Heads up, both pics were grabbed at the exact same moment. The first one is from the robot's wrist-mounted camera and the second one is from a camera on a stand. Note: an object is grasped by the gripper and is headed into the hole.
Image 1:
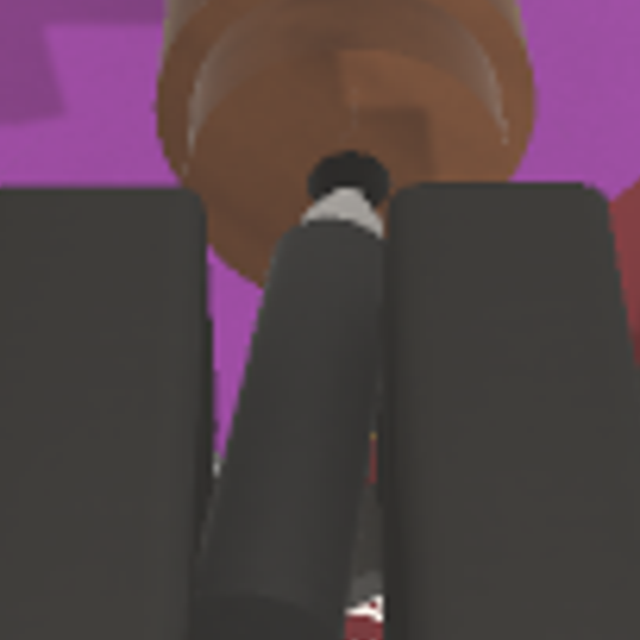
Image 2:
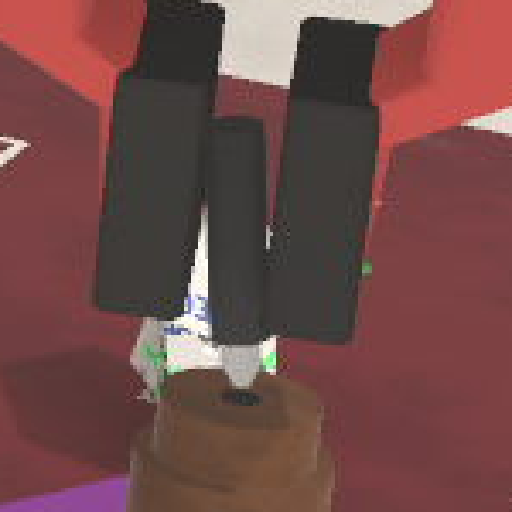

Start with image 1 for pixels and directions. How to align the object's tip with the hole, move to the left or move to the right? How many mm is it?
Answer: Right, 0.1 mm

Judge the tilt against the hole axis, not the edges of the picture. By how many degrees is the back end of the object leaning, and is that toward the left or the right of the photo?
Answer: 8°, toward the left.

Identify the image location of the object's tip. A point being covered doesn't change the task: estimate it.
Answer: [348, 201]

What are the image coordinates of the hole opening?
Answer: [349, 185]

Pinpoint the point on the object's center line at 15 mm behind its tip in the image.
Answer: [307, 407]

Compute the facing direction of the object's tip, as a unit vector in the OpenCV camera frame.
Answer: [0.12, -0.55, 0.82]

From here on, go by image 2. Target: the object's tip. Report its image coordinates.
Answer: [241, 385]

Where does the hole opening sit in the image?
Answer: [241, 397]

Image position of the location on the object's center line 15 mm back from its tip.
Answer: [237, 246]

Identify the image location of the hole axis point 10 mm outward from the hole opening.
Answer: [252, 307]

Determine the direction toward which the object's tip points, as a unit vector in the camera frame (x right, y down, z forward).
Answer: [0.06, 0.96, 0.28]

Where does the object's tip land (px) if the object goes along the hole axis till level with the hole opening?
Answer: [240, 397]

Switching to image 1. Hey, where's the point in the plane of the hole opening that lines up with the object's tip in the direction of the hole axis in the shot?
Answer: [347, 185]

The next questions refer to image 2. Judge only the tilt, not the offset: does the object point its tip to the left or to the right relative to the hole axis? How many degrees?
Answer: Right, 8°

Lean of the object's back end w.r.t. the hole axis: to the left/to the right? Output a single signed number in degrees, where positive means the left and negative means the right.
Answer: 8
